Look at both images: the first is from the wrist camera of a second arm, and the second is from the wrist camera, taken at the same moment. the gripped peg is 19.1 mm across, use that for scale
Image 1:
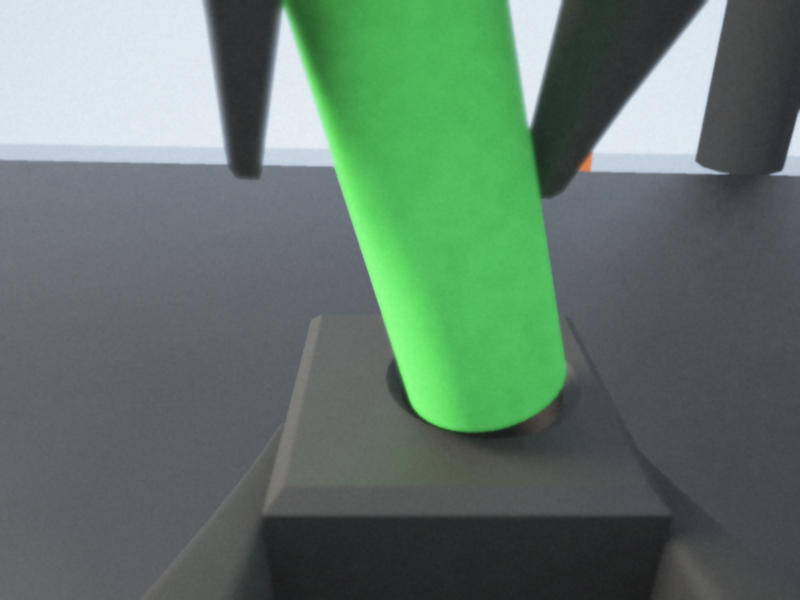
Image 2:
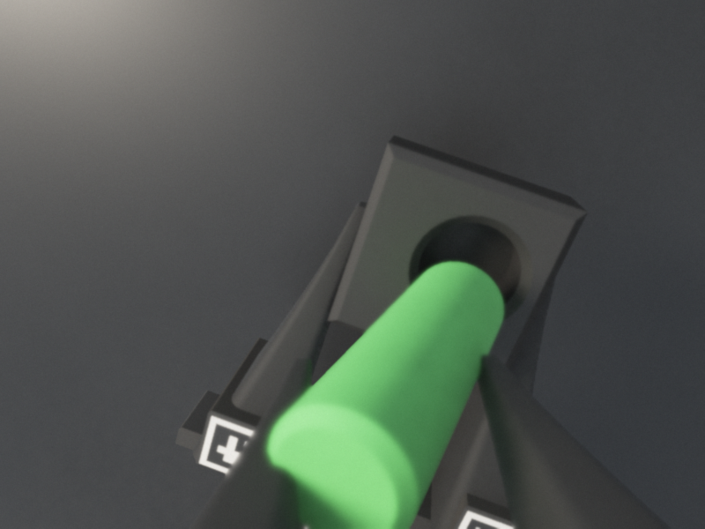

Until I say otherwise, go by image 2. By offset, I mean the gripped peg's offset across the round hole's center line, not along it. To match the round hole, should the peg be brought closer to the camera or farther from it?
Closer
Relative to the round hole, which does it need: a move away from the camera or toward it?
toward
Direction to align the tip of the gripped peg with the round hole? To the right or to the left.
right
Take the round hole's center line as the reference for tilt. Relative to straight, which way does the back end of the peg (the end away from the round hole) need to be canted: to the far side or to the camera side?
Far side
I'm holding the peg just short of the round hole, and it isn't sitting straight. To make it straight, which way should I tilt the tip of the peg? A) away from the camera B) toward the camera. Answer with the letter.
B
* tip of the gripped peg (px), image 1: [487, 386]
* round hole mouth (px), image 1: [482, 377]
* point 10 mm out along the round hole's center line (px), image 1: [486, 310]
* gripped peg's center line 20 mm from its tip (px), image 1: [453, 243]
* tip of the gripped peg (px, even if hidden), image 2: [458, 303]
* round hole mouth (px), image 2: [469, 274]
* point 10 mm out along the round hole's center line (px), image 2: [472, 292]
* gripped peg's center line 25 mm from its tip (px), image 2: [424, 353]
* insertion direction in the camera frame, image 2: [0.15, -0.32, 0.93]
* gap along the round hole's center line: 2.5 mm
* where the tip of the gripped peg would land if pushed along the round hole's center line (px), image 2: [458, 298]
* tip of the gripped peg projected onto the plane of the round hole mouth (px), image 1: [486, 403]
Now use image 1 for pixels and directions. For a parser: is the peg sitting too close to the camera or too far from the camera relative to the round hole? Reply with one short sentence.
It is too close to the camera.
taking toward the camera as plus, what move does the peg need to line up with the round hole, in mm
-5.9 mm
